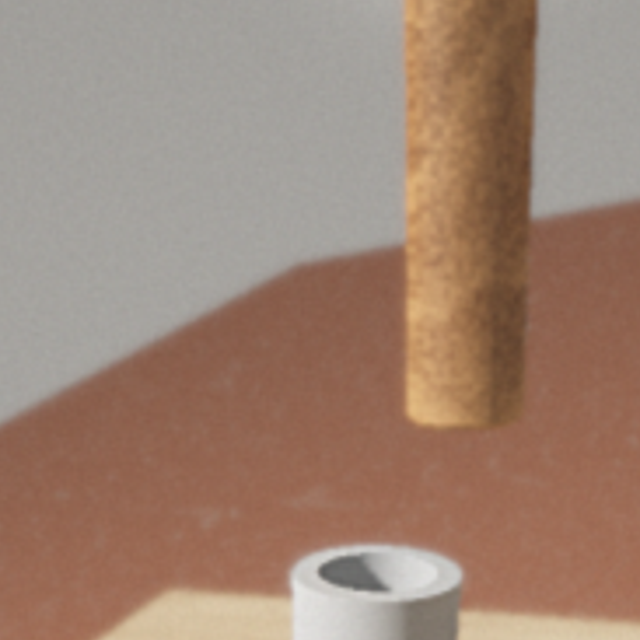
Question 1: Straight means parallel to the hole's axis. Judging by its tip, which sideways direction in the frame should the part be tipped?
Left

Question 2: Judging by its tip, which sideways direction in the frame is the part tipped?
Right

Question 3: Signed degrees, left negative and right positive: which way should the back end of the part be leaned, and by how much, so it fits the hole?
+2°

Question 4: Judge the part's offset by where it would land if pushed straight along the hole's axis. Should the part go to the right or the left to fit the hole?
It should go to the left.

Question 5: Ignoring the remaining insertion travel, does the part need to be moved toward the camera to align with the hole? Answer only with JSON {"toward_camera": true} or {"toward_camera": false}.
{"toward_camera": true}

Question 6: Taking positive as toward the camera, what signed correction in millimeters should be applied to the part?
+7.6 mm
